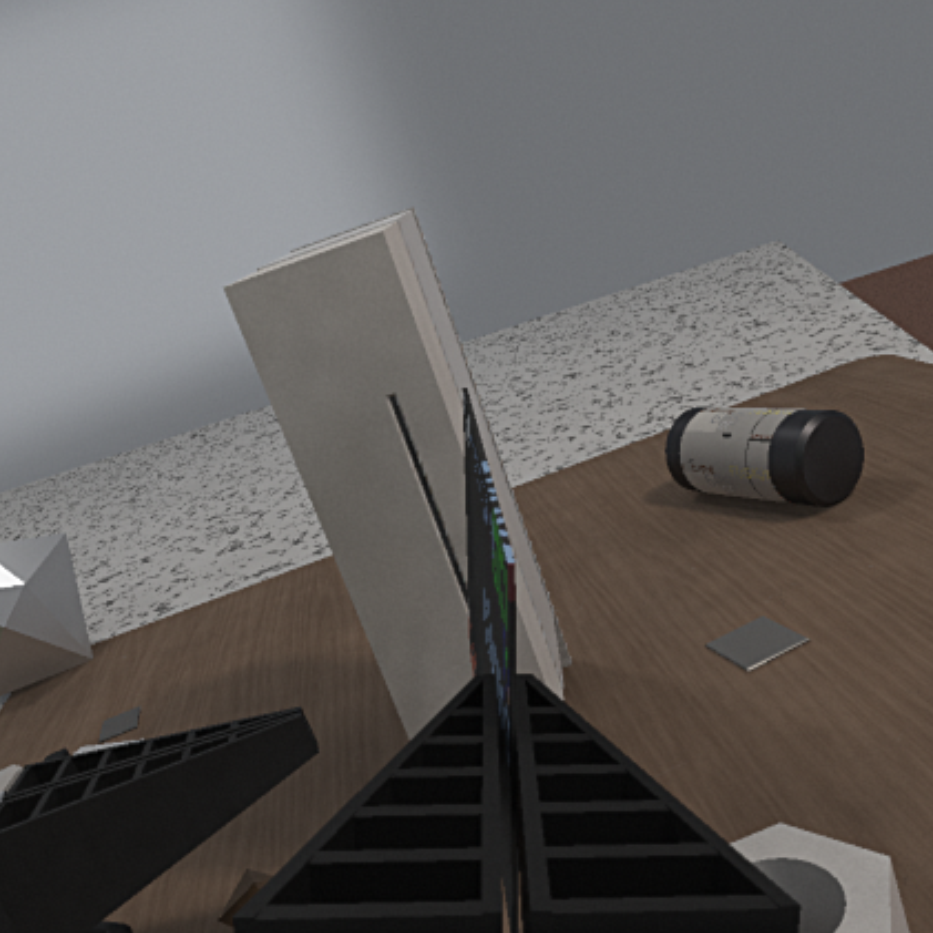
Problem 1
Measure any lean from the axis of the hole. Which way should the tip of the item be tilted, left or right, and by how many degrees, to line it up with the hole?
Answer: Right, 4 degrees
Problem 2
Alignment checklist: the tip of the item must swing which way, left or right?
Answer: right
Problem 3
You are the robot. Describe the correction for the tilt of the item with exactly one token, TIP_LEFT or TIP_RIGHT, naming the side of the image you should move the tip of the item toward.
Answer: TIP_RIGHT
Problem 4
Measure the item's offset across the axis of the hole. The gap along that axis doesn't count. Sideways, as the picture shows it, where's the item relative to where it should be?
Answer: Too far right
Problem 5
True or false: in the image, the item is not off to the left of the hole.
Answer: True
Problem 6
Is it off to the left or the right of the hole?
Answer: right
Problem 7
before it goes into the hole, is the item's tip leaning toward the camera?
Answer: yes
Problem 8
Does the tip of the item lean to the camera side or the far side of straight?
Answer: It leans to the camera side, by 2°.
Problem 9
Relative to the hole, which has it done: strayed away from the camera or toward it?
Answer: toward
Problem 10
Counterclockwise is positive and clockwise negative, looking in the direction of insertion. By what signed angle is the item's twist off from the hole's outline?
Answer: -18°
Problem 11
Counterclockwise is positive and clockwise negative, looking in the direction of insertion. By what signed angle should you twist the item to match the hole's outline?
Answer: +18°
